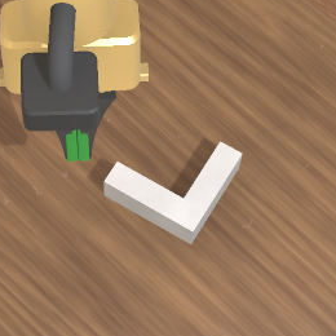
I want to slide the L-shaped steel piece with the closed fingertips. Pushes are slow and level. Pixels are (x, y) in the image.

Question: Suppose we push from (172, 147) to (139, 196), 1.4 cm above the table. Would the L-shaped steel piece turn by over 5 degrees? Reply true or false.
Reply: true
